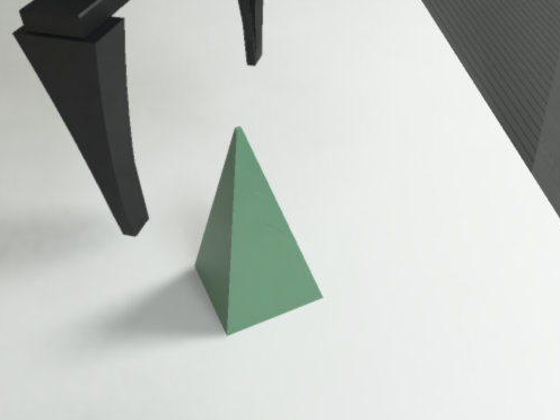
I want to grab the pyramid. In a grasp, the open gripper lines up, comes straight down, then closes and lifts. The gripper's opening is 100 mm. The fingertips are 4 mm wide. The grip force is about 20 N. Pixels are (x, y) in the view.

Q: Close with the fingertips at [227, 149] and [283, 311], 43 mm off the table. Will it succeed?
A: Yes
